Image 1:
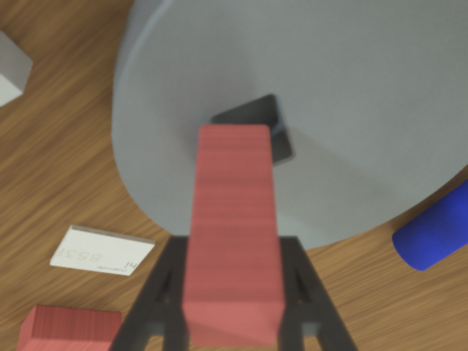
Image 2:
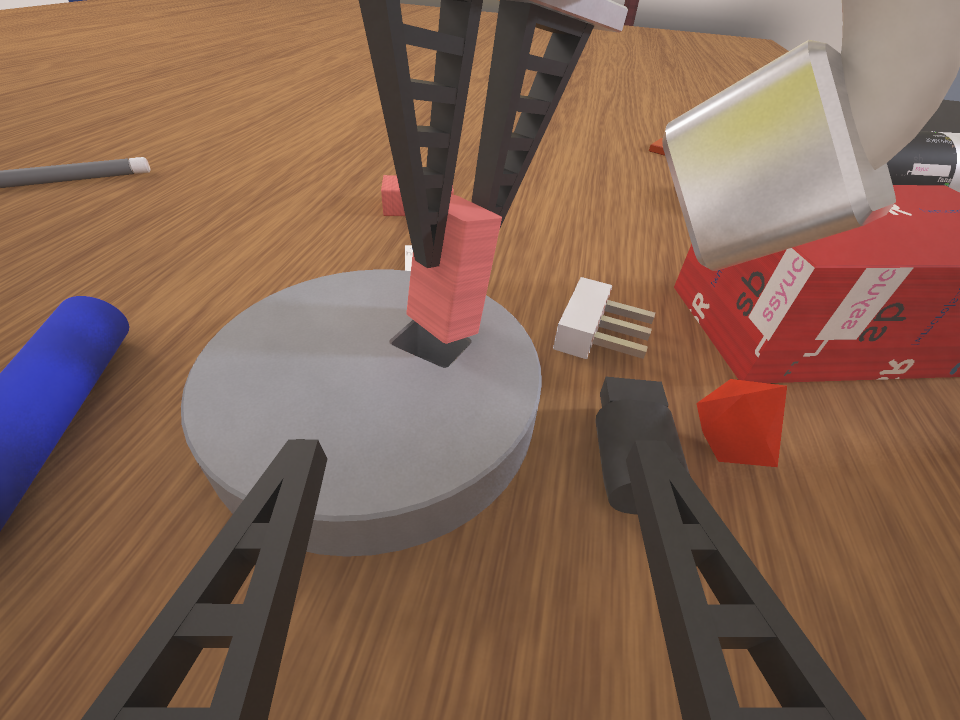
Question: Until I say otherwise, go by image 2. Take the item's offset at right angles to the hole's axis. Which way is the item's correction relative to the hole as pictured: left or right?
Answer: Left
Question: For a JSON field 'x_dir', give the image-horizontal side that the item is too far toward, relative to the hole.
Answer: right
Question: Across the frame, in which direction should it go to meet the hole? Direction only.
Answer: left
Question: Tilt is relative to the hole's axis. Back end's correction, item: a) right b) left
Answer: b
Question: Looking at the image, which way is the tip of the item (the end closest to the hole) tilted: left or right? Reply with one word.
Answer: left
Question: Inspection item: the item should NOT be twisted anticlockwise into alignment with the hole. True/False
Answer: False
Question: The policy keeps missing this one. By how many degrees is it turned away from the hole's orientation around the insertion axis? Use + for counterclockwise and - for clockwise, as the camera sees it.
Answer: -18.5°
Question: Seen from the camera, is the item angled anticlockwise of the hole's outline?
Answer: No
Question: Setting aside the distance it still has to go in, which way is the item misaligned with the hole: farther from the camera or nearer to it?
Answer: Farther
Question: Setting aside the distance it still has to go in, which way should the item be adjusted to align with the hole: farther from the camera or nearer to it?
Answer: Nearer
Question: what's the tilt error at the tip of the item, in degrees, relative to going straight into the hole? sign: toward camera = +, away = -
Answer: +9.0°
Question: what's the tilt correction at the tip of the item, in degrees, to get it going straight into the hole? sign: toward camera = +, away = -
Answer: -9.0°
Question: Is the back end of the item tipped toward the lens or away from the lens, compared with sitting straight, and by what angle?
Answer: Away from the lens, 9.0°
